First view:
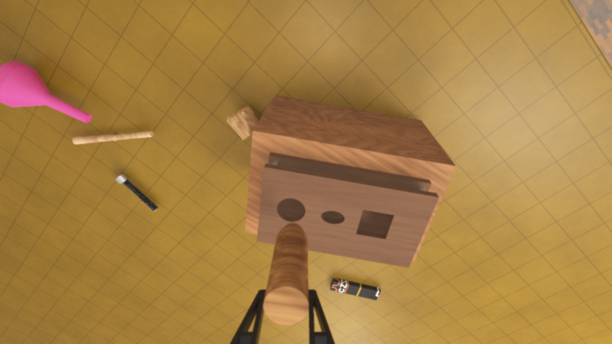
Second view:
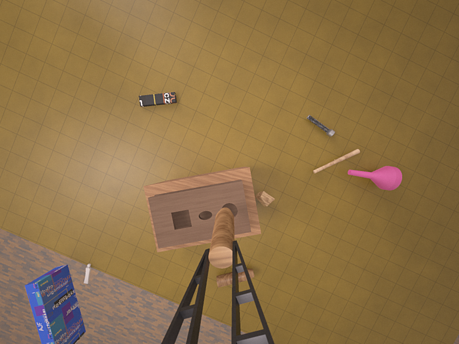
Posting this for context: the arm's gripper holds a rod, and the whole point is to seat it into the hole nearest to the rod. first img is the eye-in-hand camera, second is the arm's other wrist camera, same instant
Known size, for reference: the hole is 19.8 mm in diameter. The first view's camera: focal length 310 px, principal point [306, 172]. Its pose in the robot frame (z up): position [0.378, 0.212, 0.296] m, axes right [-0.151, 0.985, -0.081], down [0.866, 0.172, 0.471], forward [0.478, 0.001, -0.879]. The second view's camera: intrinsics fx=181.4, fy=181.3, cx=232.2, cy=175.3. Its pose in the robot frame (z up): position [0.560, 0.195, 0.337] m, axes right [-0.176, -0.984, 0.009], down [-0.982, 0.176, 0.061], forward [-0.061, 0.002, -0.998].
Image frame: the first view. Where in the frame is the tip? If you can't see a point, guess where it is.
[292, 232]
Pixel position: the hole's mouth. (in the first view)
[291, 210]
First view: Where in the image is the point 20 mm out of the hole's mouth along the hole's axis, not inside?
[287, 228]
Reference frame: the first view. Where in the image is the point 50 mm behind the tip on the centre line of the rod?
[288, 279]
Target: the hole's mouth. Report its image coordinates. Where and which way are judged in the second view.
[229, 211]
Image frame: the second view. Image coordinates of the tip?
[225, 213]
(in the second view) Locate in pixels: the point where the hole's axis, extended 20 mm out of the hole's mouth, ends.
[229, 215]
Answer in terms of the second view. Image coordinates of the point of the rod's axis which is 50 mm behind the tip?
[223, 241]
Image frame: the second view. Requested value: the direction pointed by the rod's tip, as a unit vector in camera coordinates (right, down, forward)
[0.00, -0.28, 0.96]
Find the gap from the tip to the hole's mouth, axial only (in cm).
1.85 cm
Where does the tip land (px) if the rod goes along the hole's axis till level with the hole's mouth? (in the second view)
[225, 208]
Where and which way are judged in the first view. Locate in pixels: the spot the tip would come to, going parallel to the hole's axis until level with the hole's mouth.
[295, 215]
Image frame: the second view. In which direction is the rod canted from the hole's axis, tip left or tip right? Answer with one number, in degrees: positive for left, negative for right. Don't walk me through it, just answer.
0
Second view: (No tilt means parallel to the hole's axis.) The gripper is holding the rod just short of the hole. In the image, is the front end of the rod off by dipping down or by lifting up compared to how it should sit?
up
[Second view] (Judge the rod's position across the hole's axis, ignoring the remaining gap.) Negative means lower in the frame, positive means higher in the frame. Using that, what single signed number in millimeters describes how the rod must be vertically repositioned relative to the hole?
-2.8 mm
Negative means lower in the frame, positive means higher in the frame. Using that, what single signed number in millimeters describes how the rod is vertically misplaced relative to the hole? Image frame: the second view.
+2.8 mm
